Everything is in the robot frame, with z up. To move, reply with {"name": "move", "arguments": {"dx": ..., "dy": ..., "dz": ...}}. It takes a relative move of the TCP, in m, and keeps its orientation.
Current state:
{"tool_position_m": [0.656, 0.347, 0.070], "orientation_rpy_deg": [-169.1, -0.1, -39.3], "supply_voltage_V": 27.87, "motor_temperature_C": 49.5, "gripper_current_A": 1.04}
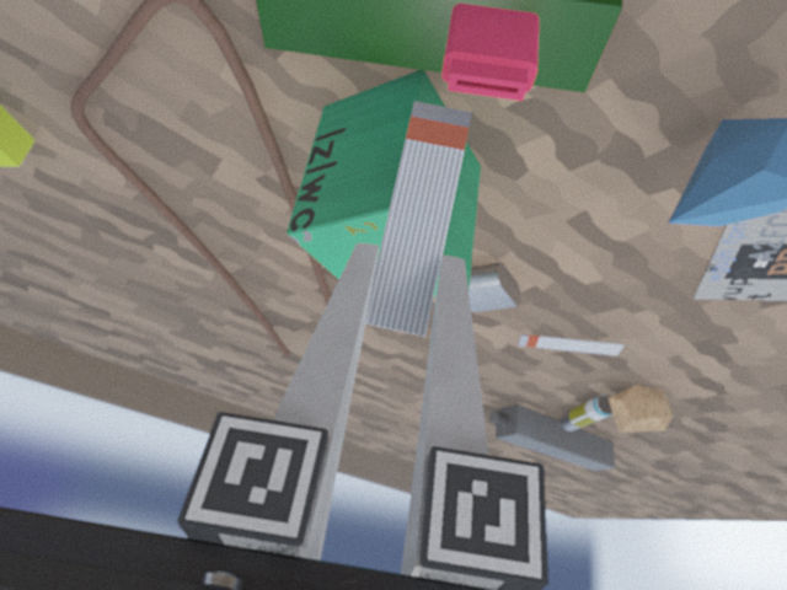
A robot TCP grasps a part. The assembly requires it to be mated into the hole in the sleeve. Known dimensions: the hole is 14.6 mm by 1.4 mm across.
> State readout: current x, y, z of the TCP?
[0.656, 0.347, 0.070]
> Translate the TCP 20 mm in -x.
{"name": "move", "arguments": {"dx": -0.020, "dy": 0.000, "dz": 0.000}}
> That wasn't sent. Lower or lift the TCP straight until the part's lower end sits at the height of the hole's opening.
{"name": "move", "arguments": {"dx": 0.000, "dy": 0.000, "dz": -0.005}}
